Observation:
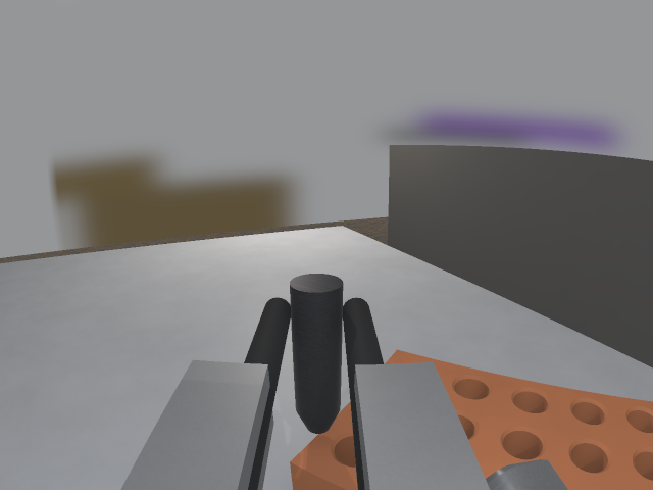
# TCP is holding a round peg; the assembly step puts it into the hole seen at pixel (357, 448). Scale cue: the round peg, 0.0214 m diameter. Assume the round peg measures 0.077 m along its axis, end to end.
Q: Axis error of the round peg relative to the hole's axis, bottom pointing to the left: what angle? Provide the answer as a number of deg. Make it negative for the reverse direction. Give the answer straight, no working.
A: 0
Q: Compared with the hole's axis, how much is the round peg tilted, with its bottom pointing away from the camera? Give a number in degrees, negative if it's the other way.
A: 0
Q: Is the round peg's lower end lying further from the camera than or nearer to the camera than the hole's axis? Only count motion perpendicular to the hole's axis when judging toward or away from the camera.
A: Further
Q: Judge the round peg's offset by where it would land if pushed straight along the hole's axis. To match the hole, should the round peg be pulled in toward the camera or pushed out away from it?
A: Pulled in
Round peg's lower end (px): [318, 425]
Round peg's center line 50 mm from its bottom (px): [317, 341]
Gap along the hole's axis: 4 mm
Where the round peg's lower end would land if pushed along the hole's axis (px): [318, 431]
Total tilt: 1°
